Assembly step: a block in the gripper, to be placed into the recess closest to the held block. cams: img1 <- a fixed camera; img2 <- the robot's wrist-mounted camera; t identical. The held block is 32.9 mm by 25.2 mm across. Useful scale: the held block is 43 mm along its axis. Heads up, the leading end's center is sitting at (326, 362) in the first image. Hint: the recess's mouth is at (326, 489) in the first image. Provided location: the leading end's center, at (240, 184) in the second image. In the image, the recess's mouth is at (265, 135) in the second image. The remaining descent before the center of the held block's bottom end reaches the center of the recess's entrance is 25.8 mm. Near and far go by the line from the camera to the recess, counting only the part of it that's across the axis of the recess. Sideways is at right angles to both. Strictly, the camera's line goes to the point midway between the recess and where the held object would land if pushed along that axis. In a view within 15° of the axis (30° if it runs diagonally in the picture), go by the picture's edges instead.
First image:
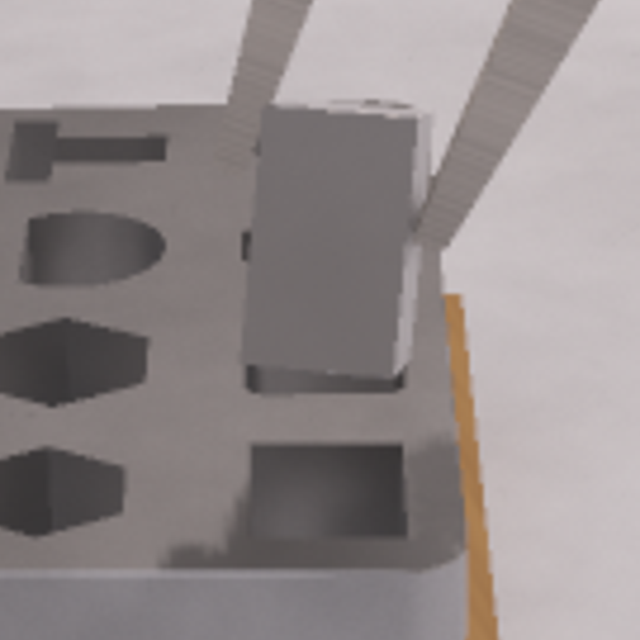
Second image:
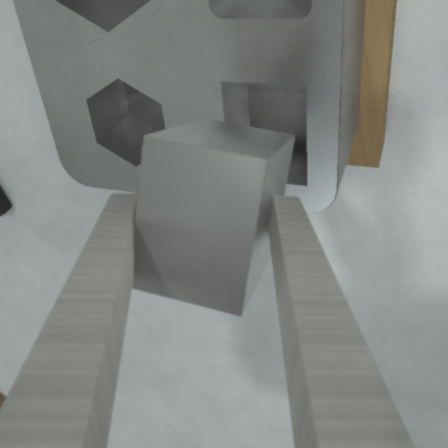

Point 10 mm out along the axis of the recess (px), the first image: (326, 438)
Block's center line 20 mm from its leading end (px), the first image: (337, 244)
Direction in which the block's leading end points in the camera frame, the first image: [-0.07, 0.99, 0.15]
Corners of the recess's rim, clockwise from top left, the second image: (220, 81), (307, 85), (307, 186), (229, 177)
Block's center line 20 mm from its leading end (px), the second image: (222, 201)
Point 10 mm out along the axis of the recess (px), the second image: (256, 150)
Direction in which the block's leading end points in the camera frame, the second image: [0.24, -0.22, 0.95]
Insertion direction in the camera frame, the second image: [0.33, -0.53, 0.78]
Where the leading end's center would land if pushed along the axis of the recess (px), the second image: (265, 142)
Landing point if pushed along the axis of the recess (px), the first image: (326, 496)
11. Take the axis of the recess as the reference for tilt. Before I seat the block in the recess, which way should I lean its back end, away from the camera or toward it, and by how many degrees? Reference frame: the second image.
Away from the camera, by 20 degrees.
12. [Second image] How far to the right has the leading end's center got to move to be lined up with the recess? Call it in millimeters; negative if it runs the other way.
-1.2
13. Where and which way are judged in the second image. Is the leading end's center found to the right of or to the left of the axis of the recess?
Right
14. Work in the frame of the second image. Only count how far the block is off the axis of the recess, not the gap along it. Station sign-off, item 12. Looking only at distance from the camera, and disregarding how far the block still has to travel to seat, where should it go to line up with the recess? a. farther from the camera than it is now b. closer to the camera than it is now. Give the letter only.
b
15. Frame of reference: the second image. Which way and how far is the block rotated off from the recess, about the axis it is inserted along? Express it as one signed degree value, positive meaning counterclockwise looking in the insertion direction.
-8°
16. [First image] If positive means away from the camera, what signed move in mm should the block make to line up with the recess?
+2.5 mm
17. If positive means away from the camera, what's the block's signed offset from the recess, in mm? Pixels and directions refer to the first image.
-2.5 mm
